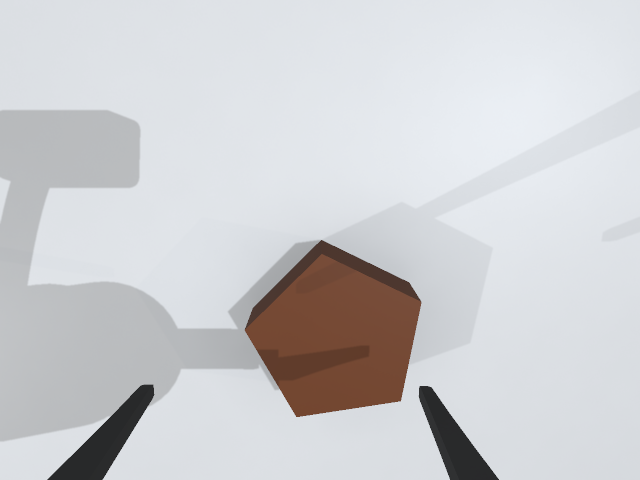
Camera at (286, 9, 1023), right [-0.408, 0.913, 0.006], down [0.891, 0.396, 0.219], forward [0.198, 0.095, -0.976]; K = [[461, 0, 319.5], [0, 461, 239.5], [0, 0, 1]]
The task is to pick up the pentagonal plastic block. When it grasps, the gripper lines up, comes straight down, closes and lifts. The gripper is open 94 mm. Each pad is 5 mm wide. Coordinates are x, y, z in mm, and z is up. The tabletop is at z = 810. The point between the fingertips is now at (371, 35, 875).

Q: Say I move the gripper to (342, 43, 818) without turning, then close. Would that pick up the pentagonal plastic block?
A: No
